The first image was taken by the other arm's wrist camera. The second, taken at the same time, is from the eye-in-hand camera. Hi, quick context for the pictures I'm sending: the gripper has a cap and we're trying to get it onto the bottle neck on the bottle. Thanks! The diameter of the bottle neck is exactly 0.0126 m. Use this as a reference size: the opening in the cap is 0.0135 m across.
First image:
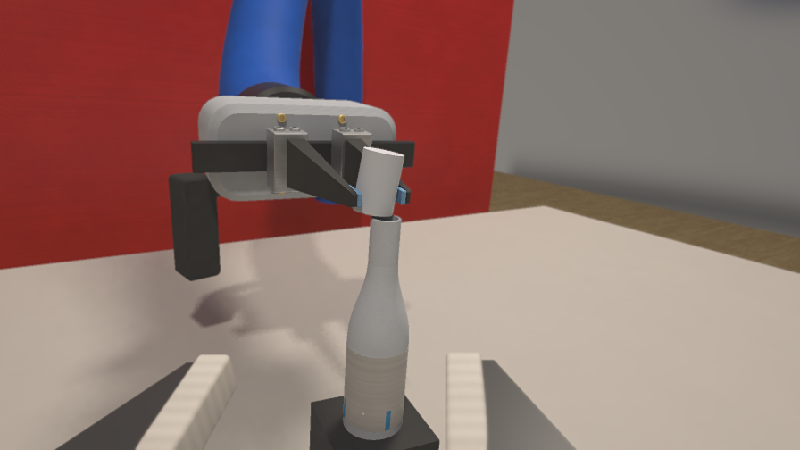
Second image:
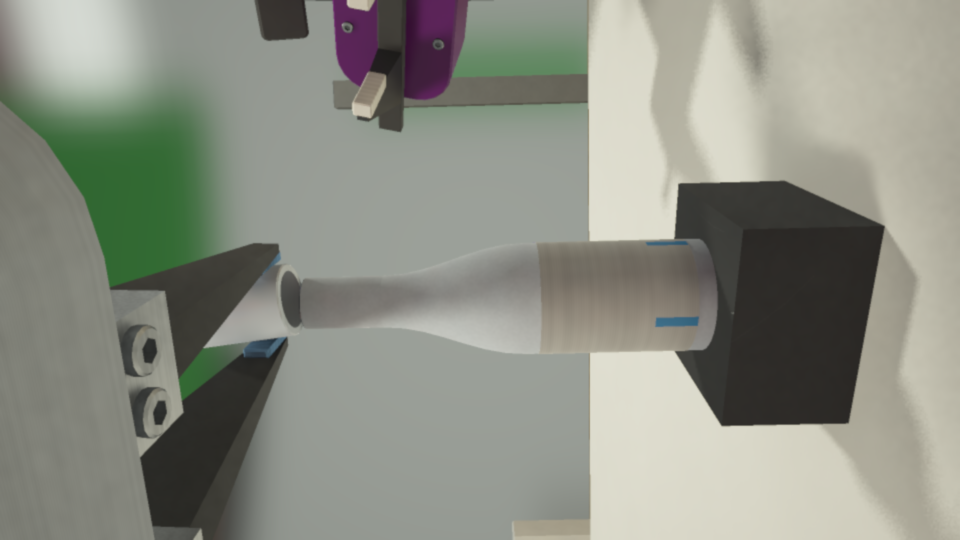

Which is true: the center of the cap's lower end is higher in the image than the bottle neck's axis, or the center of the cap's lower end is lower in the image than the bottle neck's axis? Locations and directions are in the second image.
Higher
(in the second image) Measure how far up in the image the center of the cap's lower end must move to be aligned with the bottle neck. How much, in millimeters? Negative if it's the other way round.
-1.1
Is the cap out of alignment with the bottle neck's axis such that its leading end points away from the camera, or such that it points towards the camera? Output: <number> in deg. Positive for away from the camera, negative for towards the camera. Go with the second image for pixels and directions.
-4
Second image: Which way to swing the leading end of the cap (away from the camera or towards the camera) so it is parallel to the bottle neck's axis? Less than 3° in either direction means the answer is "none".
Away
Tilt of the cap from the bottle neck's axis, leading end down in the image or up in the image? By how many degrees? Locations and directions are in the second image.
7° up
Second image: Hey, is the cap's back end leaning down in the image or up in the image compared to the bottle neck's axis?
Down
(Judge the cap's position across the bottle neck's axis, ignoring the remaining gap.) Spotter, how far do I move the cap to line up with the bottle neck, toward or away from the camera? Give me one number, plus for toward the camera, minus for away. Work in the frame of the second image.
-7.2 mm
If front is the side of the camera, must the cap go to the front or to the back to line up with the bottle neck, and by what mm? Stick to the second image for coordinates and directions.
To the back, 7.2 mm.
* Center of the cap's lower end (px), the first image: [372, 211]
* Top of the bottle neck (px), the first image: [386, 217]
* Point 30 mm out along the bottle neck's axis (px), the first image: [390, 143]
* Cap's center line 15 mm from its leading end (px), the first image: [379, 176]
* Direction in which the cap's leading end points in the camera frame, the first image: [-0.21, 0.95, 0.22]
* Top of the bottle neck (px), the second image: [306, 303]
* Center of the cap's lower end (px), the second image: [292, 299]
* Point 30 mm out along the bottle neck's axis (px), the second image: [183, 306]
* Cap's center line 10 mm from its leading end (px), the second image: [251, 305]
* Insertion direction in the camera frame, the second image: [1.00, -0.02, -0.01]
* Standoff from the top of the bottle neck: 1.2 mm
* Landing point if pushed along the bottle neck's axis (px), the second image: [297, 299]
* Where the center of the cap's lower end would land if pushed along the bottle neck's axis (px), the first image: [372, 214]
